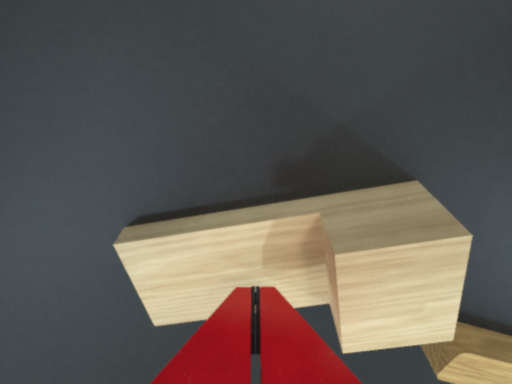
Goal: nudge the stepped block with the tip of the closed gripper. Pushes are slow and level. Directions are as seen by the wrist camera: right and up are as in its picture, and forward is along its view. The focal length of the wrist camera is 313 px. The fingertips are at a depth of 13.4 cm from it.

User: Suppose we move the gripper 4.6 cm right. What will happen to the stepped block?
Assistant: It slides along with almost no turn.

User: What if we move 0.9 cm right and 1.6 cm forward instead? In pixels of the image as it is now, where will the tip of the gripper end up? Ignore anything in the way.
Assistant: (275, 285)

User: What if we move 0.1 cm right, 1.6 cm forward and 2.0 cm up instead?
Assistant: (256, 243)

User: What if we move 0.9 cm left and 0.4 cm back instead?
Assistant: (234, 299)

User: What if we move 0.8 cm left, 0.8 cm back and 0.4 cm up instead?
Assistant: (235, 293)
